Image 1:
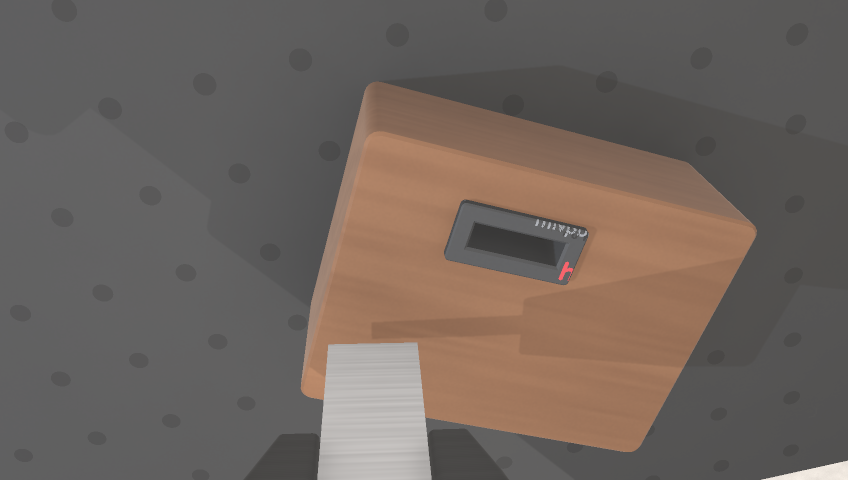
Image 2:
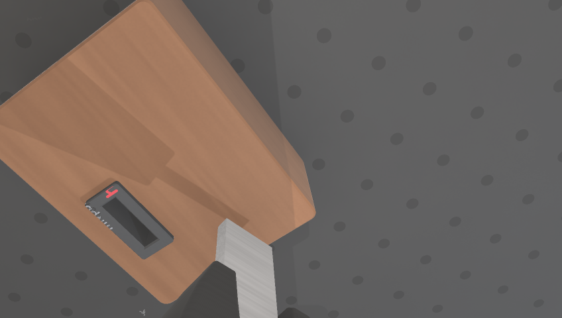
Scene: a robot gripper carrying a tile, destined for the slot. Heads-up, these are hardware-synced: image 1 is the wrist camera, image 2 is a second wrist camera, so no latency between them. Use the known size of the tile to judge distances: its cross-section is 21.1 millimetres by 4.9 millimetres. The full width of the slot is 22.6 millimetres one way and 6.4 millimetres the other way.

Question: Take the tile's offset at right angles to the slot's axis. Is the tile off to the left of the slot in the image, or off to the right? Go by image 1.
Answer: It's off to the left.
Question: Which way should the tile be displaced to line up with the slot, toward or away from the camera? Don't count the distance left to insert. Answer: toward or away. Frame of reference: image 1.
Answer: toward
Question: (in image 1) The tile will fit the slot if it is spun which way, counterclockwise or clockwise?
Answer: clockwise
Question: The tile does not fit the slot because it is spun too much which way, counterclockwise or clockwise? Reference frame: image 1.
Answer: counterclockwise
